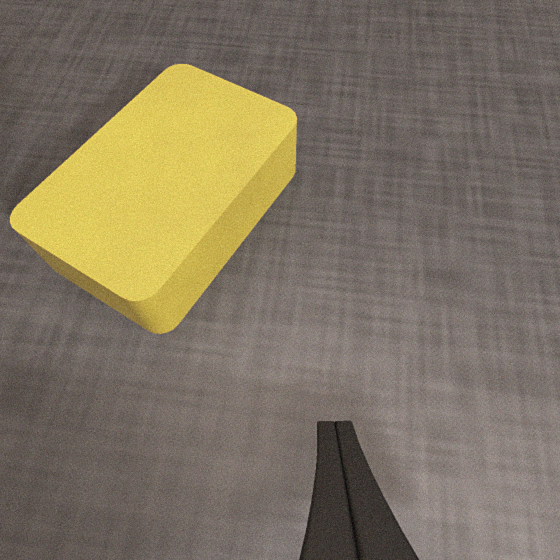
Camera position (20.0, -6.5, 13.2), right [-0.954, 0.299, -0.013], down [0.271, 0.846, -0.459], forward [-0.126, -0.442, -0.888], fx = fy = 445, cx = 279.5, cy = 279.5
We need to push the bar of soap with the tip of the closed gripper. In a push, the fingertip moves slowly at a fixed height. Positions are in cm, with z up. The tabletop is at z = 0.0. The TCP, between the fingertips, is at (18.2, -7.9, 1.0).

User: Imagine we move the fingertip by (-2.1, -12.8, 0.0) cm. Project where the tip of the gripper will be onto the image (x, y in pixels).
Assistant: (269, 89)

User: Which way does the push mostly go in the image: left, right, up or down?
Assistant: up

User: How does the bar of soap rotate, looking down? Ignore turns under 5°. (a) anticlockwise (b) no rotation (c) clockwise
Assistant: a

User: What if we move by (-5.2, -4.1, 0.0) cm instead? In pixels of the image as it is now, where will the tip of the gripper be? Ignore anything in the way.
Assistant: (442, 247)

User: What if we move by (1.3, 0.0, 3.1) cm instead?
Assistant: (286, 424)

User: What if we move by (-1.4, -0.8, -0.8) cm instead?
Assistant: (367, 390)

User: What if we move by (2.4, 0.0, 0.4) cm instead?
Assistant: (244, 456)
